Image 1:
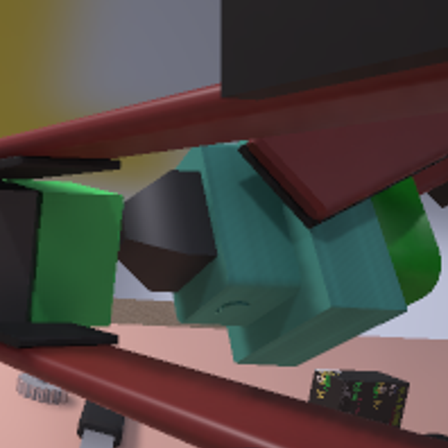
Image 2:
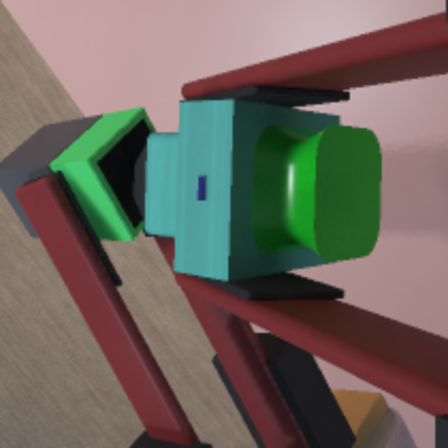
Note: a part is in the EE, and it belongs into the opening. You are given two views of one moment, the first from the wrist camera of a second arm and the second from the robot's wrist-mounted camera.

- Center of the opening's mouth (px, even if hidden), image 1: (90, 249)
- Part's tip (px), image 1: (117, 229)
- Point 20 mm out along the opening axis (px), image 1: (189, 252)
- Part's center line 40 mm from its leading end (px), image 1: (329, 241)
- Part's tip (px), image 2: (144, 180)
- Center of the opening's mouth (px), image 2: (139, 172)
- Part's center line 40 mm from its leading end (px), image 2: (301, 190)
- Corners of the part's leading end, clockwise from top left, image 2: (134, 164), (155, 165), (154, 196), (133, 196)
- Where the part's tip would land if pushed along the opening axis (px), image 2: (129, 181)
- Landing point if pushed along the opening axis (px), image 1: (91, 229)

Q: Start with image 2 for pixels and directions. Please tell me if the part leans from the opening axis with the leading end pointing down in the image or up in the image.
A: Up

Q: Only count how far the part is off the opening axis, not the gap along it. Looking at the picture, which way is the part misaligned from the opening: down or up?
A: Down

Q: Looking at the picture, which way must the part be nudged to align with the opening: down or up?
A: Up

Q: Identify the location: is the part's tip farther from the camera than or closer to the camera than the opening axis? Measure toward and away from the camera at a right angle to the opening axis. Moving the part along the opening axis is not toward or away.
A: Closer

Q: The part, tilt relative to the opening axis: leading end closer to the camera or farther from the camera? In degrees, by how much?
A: Closer, 3°

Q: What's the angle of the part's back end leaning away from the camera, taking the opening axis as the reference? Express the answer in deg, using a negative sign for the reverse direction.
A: +3
